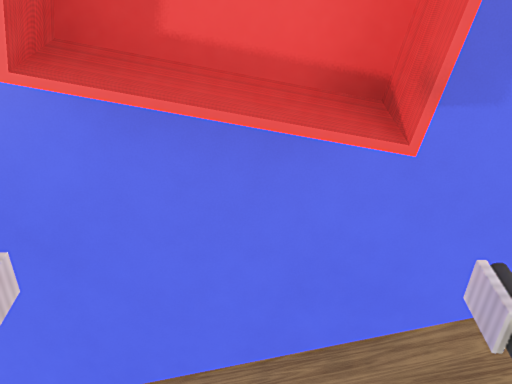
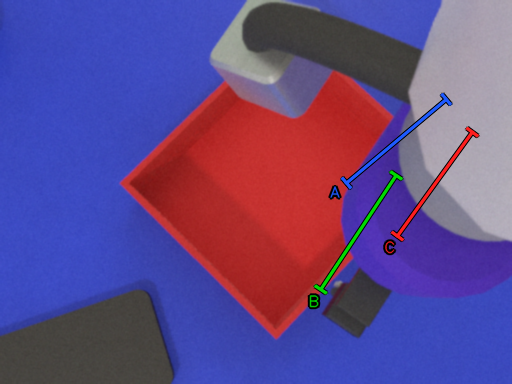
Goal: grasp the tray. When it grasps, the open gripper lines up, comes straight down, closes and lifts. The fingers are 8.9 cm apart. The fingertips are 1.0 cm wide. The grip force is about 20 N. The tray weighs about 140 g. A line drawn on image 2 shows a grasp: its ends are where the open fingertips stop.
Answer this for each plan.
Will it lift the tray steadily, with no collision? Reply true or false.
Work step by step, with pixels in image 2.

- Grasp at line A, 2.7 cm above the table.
Open fingertips: (346, 183) and (446, 99)
Way in: clear.
The fingers overlap it by 2.0 cm from their tips.
Width at the pads: 0.4 cm
Once gripped, the pads press on it head-on.
Weight: about 140 g
Center of mass: (280, 181), 8.2 cm horizontally from the middle of where it's gripped
The pads can hold that.
Answer: true
